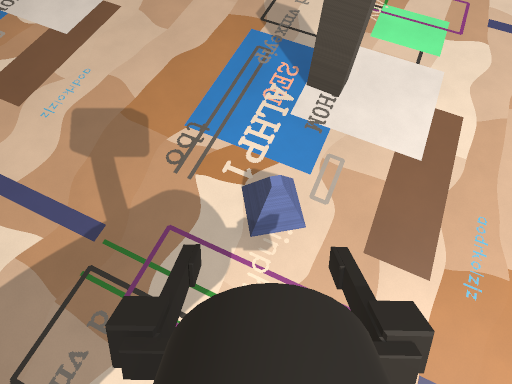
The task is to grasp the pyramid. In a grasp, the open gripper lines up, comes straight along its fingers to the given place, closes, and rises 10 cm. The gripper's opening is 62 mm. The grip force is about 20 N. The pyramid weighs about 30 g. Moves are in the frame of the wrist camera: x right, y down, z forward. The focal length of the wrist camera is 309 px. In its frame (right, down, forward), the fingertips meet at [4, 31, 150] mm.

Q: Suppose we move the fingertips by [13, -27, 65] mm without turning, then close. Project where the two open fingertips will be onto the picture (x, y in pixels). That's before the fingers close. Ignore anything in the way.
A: [236, 197] and [325, 198]

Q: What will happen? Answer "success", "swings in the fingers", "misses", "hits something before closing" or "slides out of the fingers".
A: slides out of the fingers

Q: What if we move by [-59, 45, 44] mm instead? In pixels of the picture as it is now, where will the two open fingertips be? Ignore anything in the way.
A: [119, 311] and [218, 313]

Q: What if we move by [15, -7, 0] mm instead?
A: [232, 240] and [360, 243]
